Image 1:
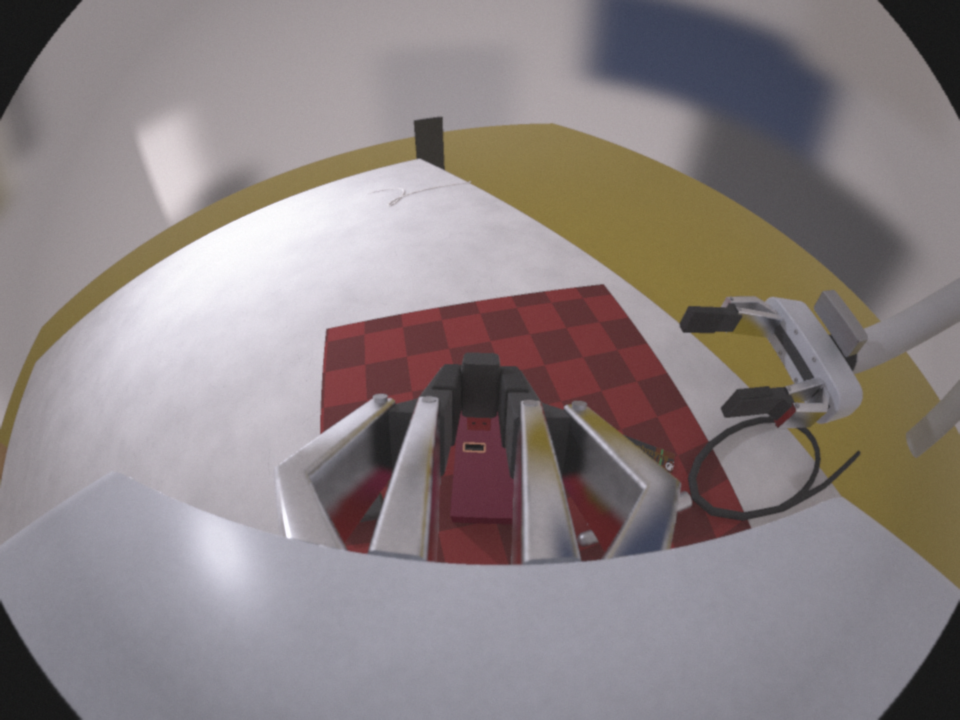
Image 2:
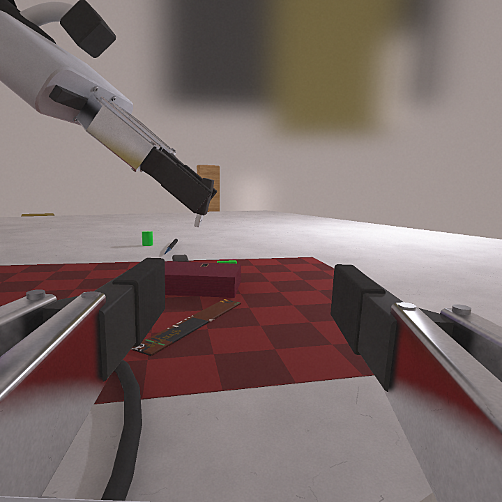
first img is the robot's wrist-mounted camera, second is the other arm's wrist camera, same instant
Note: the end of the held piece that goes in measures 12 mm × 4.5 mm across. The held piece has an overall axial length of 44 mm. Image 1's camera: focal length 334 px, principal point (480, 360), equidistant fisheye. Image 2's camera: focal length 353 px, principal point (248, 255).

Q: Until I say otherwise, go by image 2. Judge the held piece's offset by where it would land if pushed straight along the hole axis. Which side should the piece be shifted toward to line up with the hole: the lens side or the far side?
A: the far side

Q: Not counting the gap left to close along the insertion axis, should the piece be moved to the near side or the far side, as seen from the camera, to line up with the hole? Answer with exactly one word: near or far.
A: far

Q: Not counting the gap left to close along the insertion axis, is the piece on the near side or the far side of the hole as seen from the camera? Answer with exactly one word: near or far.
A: near

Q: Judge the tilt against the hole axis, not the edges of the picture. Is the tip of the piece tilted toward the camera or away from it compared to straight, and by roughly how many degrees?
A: Away from the camera, 3°

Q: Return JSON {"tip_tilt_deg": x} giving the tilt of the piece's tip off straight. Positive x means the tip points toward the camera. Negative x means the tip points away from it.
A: {"tip_tilt_deg": -3}

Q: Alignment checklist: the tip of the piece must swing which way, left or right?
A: right

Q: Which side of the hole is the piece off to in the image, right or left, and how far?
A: Left, 6.3 mm

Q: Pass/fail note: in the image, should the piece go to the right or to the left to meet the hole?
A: To the right
